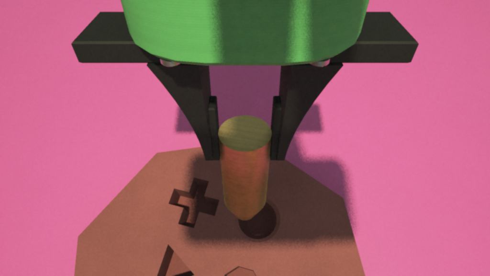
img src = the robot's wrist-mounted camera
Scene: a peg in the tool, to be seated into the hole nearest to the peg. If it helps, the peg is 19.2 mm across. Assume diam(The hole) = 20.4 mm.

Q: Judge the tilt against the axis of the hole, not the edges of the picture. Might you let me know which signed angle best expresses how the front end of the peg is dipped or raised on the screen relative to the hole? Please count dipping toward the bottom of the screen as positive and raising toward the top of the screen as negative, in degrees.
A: +21°
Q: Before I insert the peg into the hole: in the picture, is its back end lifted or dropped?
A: Lifted
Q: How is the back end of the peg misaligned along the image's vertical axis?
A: Tilted up
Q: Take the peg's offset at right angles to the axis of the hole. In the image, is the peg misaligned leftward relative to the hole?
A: Yes
